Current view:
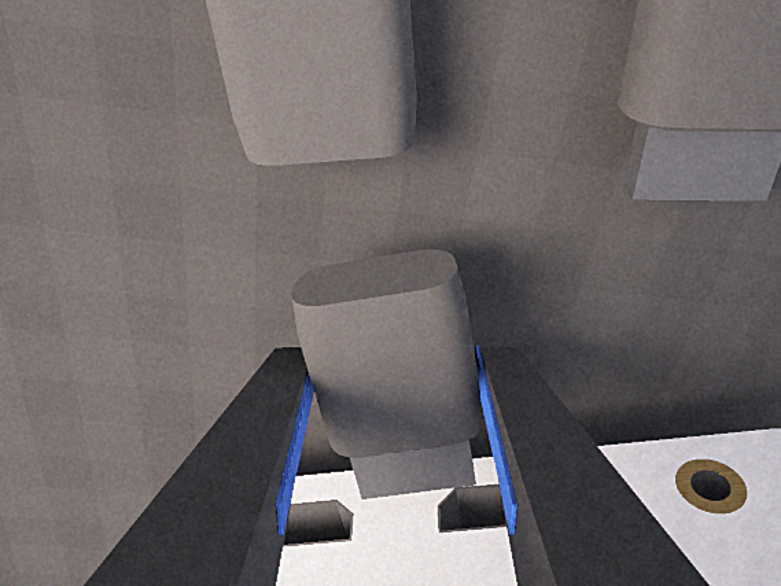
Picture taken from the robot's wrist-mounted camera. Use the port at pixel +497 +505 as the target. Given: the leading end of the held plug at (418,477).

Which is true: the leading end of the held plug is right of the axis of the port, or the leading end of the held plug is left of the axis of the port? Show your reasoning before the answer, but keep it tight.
Leading end at (418,477), port at (497,505)
Gap along the axis ≈ 7.4 mm
Pushed straight in, it lands at (424,504)
Its miss has a component of 72.0 px left
Scale that way ≈ 5.66 px/mm
Offset = 72.0 / 5.66 = 12.7 mm
=> left
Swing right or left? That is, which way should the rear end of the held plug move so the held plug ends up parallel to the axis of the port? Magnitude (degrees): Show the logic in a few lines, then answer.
Leading end at (418,477)
30 mm back along its center line: (386,333)
If it were straight, that would be at (389,345)
The difference has a component of 2.9 px left
At about 6.67 px/mm, that's 2.9 / 6.67 = 0.4 mm
Its rear end leans asin(0.4 / 30) = 1° that way, so its leading end points right
=> right, 1 degree
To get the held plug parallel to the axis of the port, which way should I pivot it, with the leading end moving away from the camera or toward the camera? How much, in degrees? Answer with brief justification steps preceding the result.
Leading end at (418,477)
30 mm back along its center line: (386,333)
If it were straight, that would be at (389,345)
The difference has a component of 13.7 px away from the camera
At about 4.28 px/mm, that's 13.7 / 4.28 = 3.2 mm
Its rear end leans asin(3.2 / 30) = 6° that way, so its leading end points toward the camera
=> away, 6 degrees
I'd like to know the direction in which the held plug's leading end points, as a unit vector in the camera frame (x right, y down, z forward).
[0.18, 0.88, 0.44]
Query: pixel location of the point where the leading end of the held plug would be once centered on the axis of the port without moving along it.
(493,477)
